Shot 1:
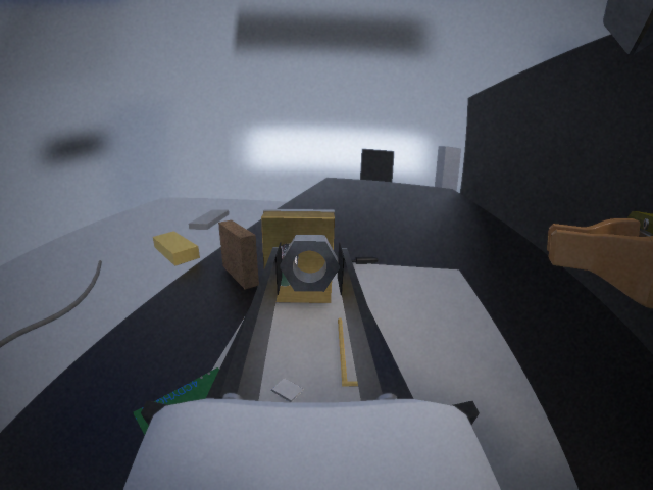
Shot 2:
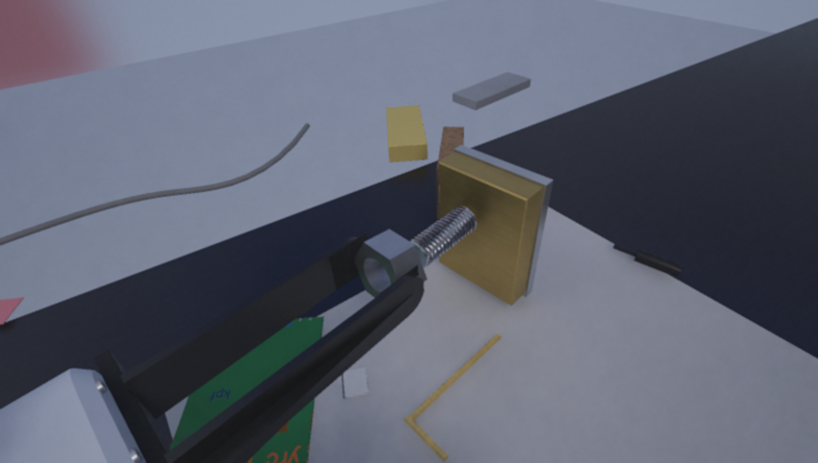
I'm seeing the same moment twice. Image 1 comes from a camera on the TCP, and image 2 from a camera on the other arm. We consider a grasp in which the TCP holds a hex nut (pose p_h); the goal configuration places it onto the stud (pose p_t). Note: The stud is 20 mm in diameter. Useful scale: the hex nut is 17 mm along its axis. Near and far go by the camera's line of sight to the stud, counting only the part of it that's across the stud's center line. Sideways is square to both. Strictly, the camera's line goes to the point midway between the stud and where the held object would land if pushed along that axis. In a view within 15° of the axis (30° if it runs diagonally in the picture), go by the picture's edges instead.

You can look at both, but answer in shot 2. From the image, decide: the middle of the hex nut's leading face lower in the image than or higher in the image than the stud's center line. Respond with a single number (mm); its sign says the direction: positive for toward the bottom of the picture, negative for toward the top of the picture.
-1.8

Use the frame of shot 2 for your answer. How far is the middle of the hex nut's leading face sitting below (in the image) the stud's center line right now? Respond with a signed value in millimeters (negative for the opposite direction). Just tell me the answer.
-1.8

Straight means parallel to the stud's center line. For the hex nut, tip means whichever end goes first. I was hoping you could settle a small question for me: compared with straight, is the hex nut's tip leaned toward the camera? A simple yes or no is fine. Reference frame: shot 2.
No

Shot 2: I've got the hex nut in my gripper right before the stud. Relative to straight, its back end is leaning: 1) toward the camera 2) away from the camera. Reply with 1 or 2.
1

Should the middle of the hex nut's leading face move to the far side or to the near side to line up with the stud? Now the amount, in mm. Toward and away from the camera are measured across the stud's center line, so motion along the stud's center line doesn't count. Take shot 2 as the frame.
Far side, 35.8 mm

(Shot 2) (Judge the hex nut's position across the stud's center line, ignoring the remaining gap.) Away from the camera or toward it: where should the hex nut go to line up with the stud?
Away from it

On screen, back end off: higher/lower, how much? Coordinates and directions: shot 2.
Higher, 5°
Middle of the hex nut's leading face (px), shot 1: [310, 258]
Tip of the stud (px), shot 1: [284, 276]
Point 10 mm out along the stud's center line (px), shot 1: [282, 282]
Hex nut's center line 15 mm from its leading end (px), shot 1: [309, 265]
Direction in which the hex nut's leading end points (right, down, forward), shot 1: [-0.04, -0.25, 0.97]
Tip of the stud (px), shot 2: [415, 255]
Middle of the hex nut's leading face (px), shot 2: [401, 261]
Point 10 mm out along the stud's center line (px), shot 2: [404, 263]
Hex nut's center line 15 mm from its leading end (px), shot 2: [380, 274]
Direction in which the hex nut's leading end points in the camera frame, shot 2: [0.71, -0.39, 0.59]
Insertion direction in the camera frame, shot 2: [0.70, -0.48, 0.53]
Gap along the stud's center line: 30.7 mm
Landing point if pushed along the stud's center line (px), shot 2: [440, 233]
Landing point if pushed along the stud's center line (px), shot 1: [310, 242]
